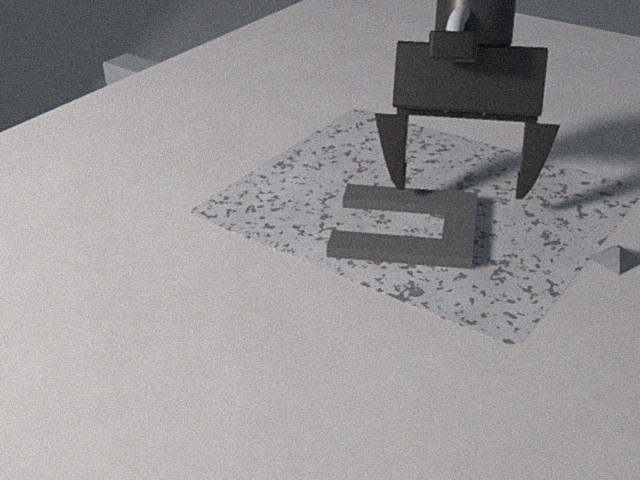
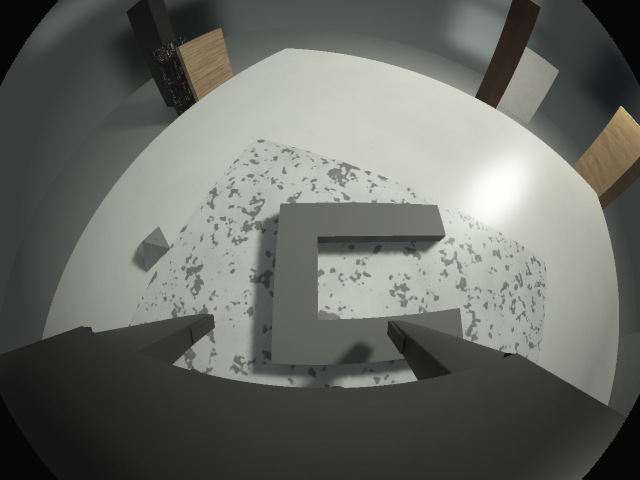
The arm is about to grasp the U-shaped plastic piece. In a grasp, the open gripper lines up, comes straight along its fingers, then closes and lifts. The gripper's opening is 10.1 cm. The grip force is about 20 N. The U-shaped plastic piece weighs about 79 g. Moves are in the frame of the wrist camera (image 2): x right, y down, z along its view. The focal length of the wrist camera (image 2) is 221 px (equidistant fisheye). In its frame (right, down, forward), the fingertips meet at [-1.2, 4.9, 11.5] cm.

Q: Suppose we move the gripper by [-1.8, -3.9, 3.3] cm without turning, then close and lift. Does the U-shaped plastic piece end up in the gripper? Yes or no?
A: Yes
